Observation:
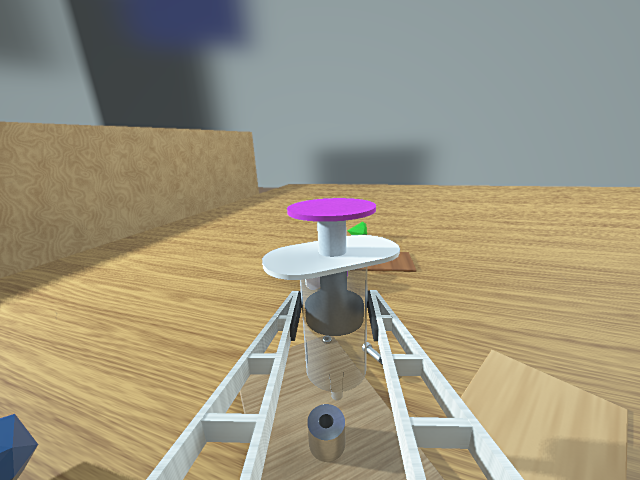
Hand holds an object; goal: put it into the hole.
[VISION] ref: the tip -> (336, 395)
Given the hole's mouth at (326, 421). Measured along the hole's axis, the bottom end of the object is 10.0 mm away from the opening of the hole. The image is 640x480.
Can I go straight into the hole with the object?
No. Move the object 4.6 mm to the left and 2.7 mm nearer to the camera. Then slide it straight in.
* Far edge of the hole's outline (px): (326, 414)
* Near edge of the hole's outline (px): (326, 428)
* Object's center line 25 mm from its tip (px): (335, 342)
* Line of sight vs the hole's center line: 37°
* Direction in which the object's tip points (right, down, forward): [0.04, 0.95, 0.31]
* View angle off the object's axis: 42°
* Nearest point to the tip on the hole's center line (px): (325, 402)
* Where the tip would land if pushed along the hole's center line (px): (337, 414)
